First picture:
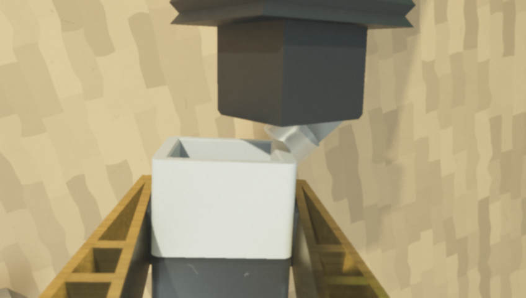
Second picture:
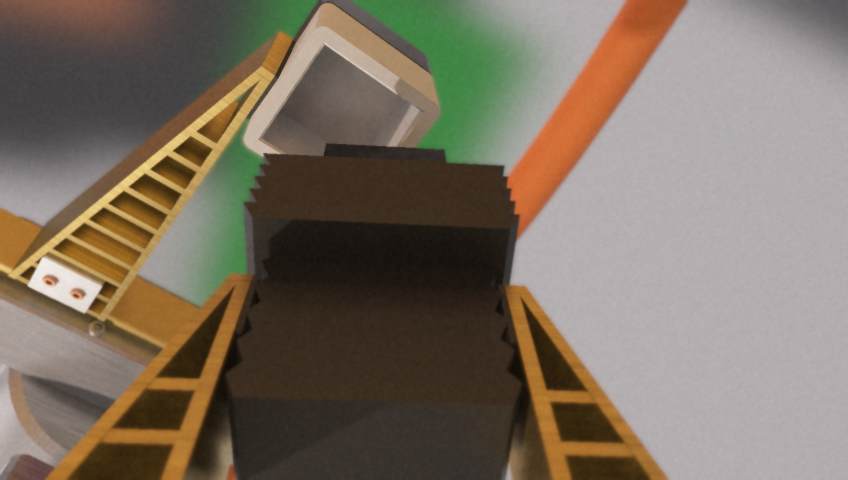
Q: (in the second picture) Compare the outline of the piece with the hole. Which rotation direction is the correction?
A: Clockwise
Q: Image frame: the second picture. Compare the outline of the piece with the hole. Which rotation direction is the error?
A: Counterclockwise
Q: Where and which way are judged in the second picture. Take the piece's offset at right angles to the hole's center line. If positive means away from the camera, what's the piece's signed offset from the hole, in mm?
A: +12.1 mm
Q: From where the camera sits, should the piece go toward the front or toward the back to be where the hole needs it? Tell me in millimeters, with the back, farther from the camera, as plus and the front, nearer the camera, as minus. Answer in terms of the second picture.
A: -12.1 mm
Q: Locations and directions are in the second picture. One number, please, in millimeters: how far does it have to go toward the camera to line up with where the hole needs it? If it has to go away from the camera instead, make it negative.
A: +12.1 mm
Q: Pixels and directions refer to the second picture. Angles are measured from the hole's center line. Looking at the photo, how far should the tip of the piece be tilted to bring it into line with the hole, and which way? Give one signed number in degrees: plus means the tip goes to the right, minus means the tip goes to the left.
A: -2.1°
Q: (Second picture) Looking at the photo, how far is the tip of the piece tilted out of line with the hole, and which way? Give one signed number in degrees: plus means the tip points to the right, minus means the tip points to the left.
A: 2.1°
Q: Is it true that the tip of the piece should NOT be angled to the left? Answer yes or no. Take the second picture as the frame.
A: no
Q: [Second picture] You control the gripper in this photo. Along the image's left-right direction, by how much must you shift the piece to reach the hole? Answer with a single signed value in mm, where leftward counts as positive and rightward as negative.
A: +9.0 mm
